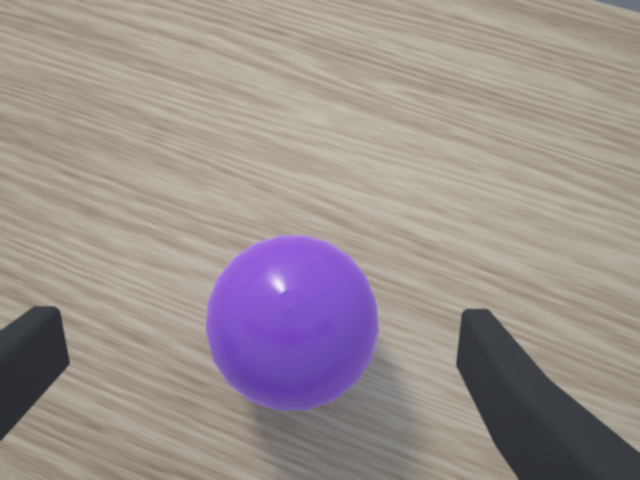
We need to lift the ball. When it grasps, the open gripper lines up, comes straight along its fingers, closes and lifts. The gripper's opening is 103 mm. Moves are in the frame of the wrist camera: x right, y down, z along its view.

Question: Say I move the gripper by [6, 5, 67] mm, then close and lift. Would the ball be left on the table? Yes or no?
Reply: No
